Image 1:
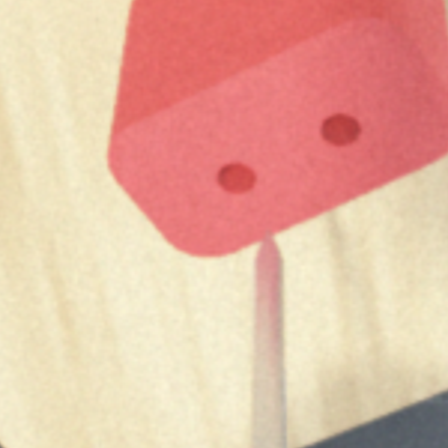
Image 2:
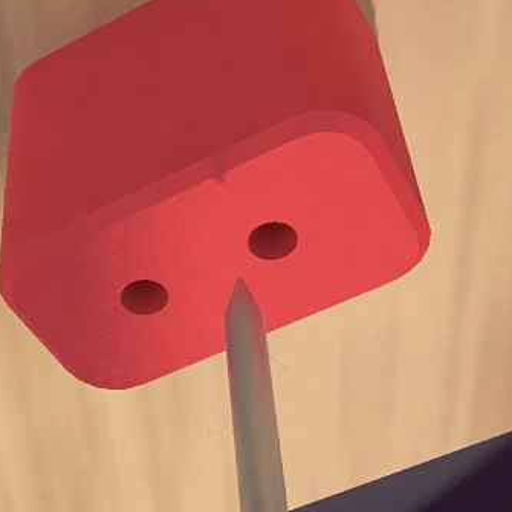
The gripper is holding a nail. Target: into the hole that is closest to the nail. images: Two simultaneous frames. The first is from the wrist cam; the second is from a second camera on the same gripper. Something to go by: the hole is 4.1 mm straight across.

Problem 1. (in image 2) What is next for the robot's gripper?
Move the nail 0.0030 m to the right and 0.0021 m further from the camera. Then push it straight in.
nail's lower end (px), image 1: [268, 230]
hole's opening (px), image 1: [236, 178]
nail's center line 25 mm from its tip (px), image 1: [268, 418]
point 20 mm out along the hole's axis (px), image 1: [231, 314]
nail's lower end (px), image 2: [239, 279]
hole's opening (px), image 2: [272, 241]
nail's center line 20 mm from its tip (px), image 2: [260, 480]
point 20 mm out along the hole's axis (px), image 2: [300, 427]
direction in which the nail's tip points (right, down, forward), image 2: [0.00, -0.68, 0.74]
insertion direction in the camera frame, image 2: [-0.01, -0.69, 0.73]
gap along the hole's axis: 0.0063 m
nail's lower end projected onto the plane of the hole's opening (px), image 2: [233, 226]
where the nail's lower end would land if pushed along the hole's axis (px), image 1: [269, 190]
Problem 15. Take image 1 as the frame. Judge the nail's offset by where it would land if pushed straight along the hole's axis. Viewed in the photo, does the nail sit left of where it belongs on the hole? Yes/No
No
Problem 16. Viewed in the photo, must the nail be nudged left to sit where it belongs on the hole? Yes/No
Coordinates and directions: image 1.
Yes
